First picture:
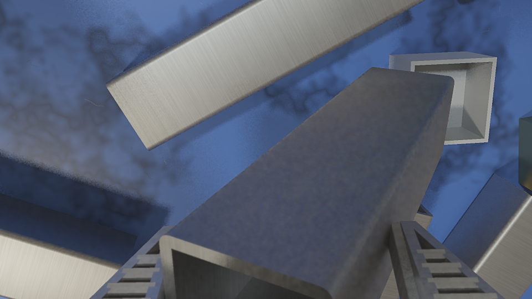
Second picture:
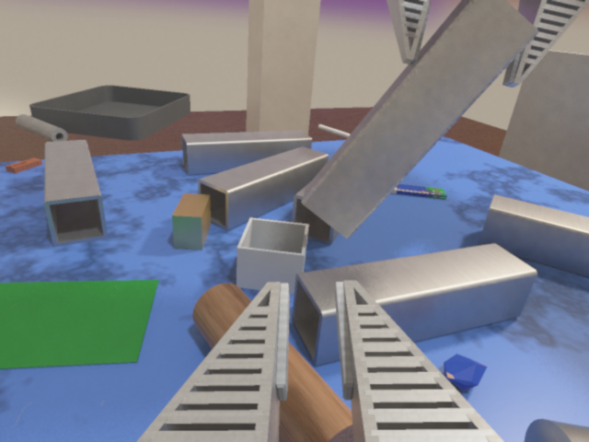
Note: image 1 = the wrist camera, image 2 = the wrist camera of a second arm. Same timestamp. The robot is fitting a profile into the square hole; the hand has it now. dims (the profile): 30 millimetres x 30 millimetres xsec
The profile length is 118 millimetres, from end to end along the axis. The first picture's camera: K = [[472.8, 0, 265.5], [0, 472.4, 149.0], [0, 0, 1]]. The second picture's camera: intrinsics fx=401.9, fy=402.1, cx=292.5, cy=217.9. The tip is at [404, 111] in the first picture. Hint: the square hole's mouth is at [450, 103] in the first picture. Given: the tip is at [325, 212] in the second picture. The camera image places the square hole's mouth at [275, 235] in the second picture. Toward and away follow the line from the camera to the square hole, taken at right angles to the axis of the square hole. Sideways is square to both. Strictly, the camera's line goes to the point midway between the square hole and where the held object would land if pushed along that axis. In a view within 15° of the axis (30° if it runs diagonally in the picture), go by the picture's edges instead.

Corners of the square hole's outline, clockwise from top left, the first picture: [414, 65], [492, 61], [484, 138], [410, 143]
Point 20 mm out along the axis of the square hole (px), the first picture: [476, 114]
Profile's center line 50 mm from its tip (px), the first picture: [364, 167]
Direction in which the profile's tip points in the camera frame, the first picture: [0.46, -0.37, 0.81]
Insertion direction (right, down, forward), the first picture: [-0.09, -0.29, 0.95]
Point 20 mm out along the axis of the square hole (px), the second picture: [277, 202]
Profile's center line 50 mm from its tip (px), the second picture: [391, 137]
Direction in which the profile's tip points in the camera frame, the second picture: [-0.61, 0.72, 0.32]
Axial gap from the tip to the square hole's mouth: 18.3 mm
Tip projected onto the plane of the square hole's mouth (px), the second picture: [322, 242]
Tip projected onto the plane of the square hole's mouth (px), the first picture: [387, 101]

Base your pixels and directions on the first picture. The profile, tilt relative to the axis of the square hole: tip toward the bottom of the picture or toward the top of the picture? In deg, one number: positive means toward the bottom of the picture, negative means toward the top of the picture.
-19.8

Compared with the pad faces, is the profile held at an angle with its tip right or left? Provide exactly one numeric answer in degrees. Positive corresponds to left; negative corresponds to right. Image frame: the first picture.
-25.9

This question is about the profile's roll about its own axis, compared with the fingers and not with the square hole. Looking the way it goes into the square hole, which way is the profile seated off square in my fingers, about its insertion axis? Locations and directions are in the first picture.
Clockwise

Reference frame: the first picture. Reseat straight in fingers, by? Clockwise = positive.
-2.7°

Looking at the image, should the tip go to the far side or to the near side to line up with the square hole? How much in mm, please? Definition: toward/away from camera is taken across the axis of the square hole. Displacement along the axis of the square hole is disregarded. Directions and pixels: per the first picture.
Far side, 24.0 mm

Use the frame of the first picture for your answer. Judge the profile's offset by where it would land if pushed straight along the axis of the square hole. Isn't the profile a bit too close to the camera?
Yes

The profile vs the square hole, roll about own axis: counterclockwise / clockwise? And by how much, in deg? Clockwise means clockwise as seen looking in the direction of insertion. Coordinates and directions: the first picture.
Clockwise, 3.5 degrees

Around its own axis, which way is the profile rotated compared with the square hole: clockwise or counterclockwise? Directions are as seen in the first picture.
Clockwise

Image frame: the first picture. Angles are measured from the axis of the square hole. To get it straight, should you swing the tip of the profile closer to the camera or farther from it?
closer

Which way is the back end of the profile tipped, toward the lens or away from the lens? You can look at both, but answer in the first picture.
Toward the lens

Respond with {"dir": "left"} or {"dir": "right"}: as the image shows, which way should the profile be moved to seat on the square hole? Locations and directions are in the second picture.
{"dir": "left"}
